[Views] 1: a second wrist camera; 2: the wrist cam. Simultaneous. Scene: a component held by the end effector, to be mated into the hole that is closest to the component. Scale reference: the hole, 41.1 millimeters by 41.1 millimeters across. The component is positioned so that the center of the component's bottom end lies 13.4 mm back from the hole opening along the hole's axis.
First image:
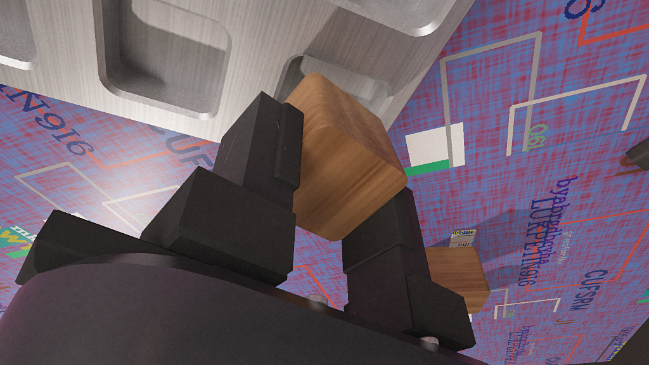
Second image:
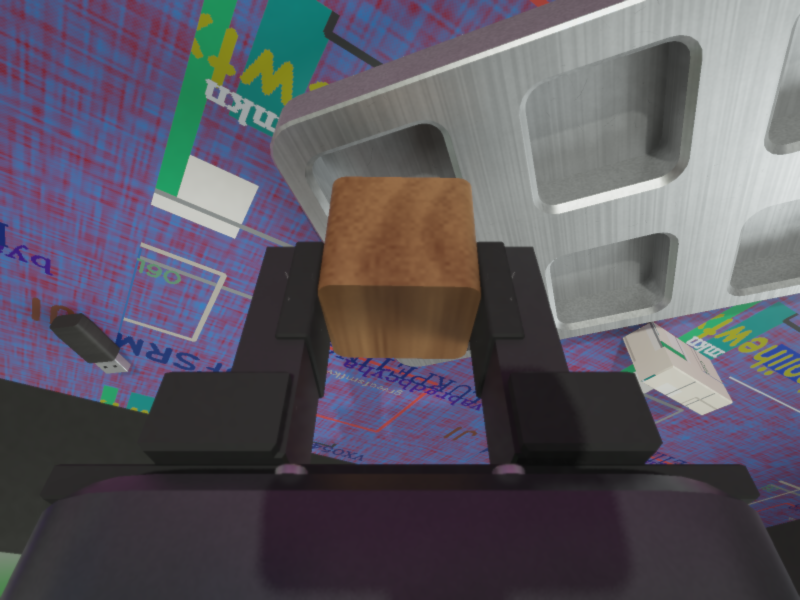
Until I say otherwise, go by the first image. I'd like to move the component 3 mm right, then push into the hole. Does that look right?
No. Tilt the component's back end 7° left and 7° away from the camera, pivoting on its leading end. Turn it 19° counterclockwise, as seen from its back end. Then make that move, and slide it straight in.
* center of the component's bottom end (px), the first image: [319, 132]
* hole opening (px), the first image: [325, 113]
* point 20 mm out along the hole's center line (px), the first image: [325, 146]
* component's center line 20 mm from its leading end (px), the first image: [325, 164]
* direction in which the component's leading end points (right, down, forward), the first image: [-0.12, -0.66, 0.74]
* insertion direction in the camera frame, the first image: [0.00, -0.74, 0.67]
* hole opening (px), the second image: [393, 200]
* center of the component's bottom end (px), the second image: [401, 225]
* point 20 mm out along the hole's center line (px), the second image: [392, 242]
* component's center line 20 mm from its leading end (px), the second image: [400, 280]
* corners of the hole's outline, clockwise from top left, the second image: [304, 165], [438, 121], [471, 231], [358, 261]
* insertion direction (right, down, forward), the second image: [0.00, -0.74, 0.67]
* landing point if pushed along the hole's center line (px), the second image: [401, 198]
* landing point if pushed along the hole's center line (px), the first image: [319, 111]
